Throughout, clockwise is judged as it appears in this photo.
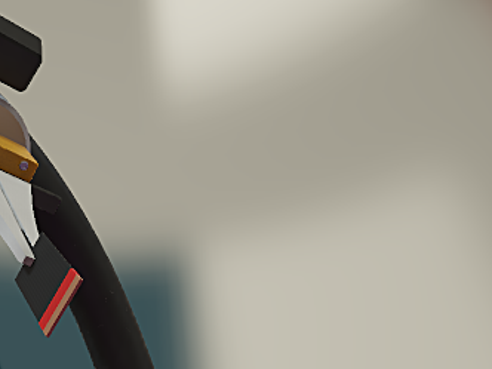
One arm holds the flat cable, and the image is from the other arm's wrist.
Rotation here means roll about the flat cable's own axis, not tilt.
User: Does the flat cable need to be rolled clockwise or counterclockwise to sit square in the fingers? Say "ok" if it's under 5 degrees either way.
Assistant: ok
